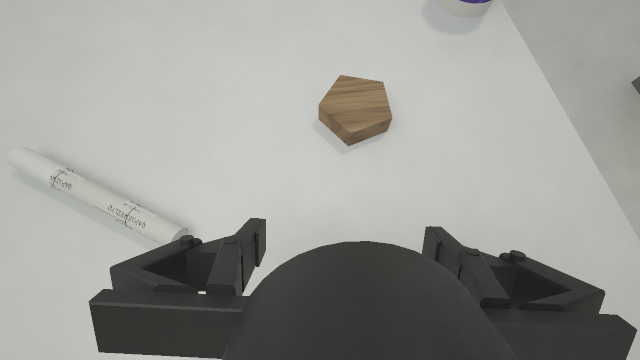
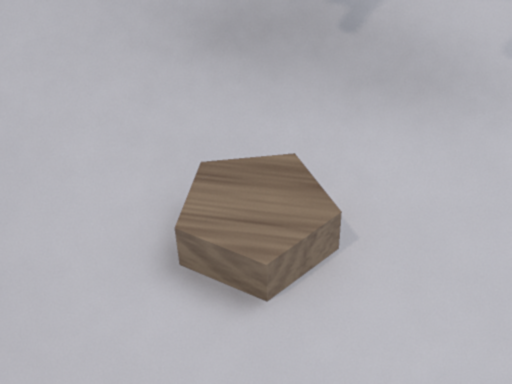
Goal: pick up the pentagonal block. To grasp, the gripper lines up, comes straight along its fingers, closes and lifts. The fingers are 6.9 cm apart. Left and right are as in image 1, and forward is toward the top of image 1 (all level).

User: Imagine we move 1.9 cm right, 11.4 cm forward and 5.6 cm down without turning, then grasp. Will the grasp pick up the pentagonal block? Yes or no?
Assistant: Yes

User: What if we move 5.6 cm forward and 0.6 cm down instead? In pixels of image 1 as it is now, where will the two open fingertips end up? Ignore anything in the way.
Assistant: [275, 134] and [404, 140]

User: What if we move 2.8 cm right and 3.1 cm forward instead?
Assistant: [328, 172] and [471, 178]

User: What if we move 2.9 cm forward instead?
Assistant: [270, 174] and [414, 181]

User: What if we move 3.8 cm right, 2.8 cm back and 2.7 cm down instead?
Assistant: [349, 304] and [492, 311]
